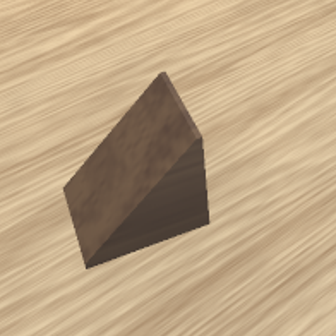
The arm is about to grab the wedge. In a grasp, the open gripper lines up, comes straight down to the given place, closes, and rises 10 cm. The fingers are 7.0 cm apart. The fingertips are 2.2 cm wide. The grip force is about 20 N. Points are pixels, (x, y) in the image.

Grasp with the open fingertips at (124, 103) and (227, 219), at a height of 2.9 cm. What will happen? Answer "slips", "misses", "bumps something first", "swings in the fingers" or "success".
success
